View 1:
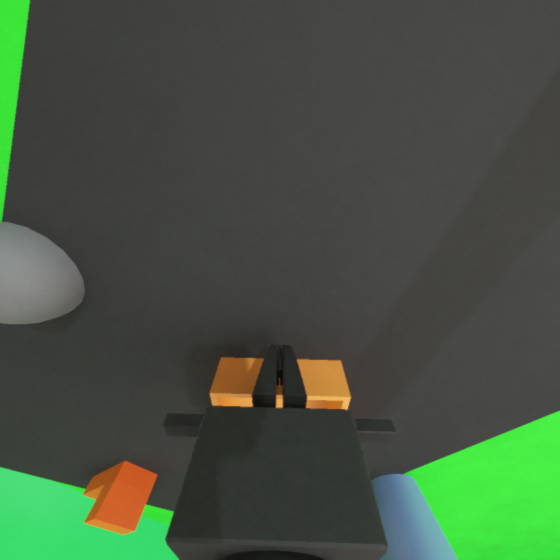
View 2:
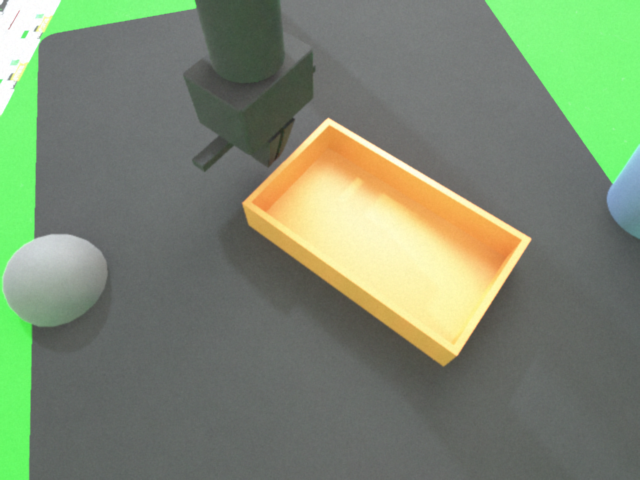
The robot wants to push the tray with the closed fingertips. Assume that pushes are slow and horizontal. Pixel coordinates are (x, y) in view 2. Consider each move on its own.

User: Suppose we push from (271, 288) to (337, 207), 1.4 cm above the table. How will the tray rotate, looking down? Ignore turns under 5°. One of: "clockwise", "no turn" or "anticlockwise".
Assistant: clockwise

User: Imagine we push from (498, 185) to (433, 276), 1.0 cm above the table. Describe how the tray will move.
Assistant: It slides, and turns clockwise by about 30° (seen from above).

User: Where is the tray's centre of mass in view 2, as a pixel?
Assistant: (379, 235)

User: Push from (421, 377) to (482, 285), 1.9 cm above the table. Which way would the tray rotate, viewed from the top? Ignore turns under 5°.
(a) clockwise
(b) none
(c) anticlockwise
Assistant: c

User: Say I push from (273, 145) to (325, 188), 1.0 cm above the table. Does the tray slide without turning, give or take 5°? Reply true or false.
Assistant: true

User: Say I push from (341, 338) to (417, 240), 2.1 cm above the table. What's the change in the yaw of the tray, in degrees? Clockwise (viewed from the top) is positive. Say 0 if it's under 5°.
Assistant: -21

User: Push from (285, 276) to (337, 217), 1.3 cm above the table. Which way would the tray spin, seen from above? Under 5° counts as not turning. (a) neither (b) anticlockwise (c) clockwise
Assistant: c

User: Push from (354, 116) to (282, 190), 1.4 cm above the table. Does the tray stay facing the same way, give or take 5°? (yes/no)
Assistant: no

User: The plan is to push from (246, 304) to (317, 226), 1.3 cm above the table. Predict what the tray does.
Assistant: It slides, and turns clockwise by about 15° (seen from above).
